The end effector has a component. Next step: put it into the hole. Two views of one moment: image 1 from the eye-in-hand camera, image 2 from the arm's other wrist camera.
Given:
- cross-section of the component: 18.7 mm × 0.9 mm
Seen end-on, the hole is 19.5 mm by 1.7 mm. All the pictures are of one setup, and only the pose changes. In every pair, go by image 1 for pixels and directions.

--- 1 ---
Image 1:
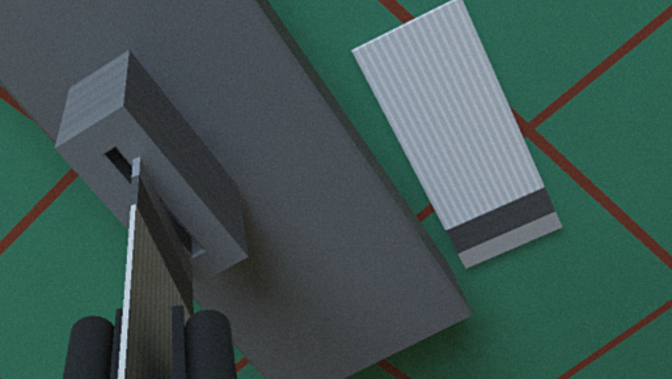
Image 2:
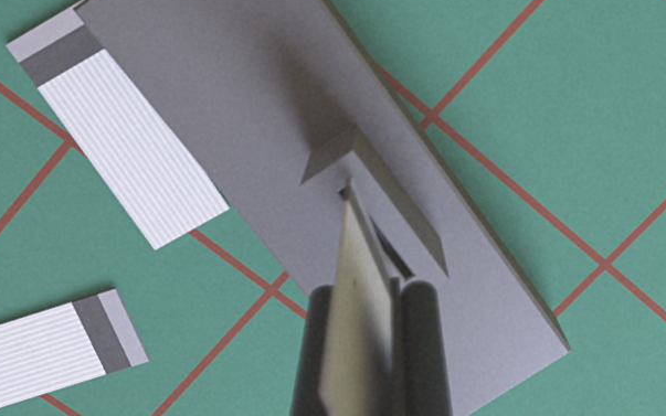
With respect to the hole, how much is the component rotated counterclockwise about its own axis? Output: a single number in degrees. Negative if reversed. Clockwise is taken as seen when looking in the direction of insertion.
-14
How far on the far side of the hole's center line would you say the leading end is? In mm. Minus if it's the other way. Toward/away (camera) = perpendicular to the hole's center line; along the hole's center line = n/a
1.5
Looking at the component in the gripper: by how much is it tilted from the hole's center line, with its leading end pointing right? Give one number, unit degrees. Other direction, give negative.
0
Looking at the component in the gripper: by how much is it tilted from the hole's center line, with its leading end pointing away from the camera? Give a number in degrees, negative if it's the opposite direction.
0
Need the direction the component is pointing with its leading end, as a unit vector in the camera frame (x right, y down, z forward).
[-0.03, -0.43, 0.90]

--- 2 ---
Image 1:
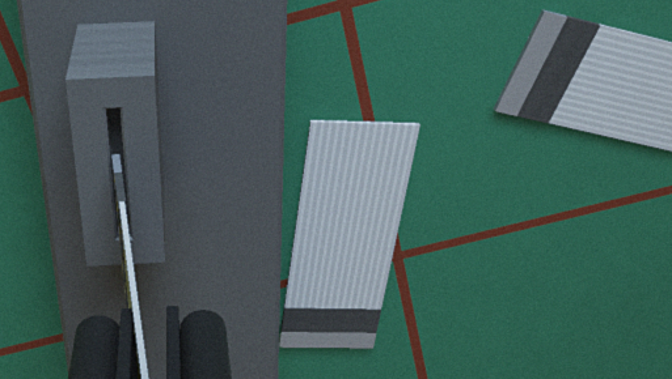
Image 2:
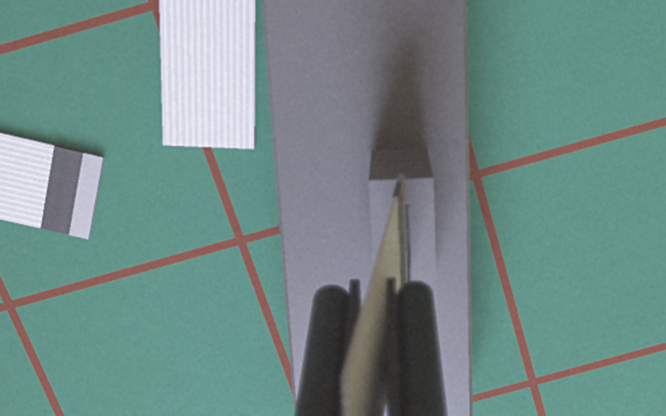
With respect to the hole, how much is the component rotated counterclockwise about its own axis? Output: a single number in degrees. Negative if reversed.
0
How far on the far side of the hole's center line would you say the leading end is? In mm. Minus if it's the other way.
5.8
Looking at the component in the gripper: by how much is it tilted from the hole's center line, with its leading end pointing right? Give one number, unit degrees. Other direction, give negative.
-7
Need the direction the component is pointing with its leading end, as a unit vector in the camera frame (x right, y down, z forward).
[-0.16, -0.44, 0.88]

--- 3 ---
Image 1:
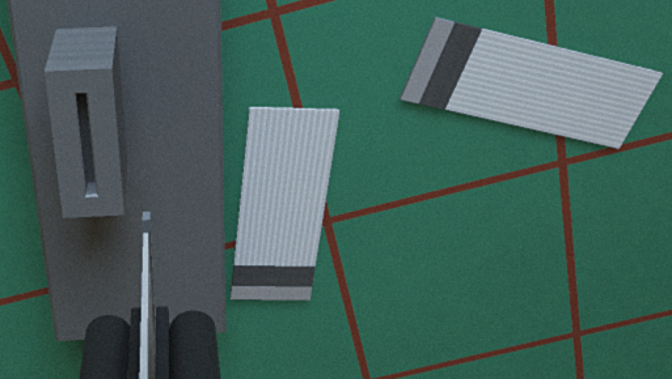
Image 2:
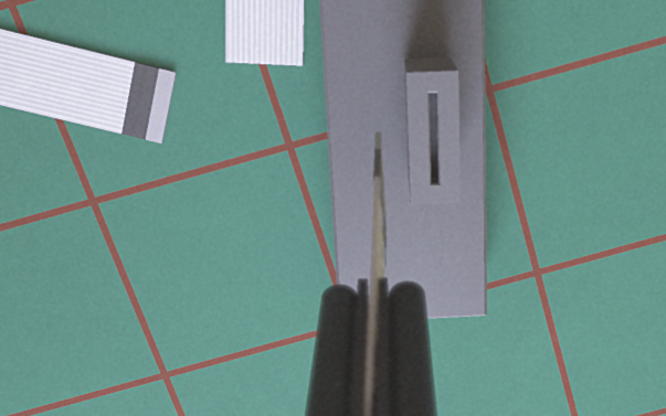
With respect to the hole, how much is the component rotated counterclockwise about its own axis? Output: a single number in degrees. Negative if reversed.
0
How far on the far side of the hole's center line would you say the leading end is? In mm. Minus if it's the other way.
1.4
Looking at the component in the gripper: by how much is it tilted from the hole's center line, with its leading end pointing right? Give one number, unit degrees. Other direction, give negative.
1
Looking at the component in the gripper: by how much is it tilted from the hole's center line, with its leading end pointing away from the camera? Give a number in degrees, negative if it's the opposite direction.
22
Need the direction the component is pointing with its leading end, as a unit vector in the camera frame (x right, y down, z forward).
[-0.06, -0.08, 1.00]

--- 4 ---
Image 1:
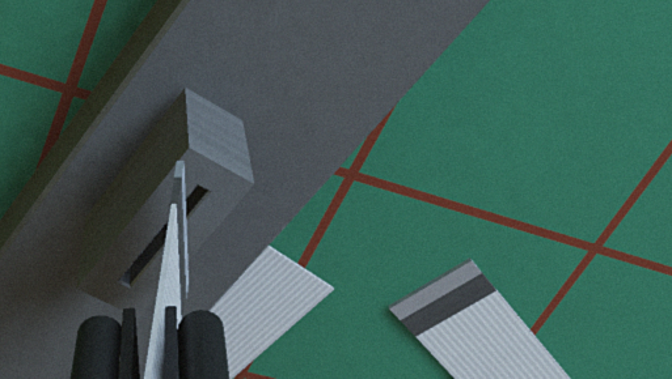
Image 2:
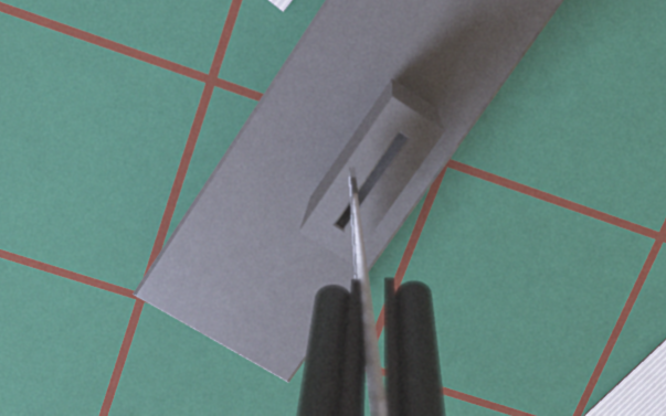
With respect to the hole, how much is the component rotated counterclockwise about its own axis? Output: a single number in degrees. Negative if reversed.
36
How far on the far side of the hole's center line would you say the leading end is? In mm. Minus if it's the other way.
-5.2
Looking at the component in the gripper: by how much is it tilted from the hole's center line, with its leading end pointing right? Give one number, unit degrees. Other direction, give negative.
6
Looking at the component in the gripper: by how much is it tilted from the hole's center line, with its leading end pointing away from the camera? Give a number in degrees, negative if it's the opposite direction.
4
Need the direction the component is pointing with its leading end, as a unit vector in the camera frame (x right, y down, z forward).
[0.06, -0.39, 0.92]
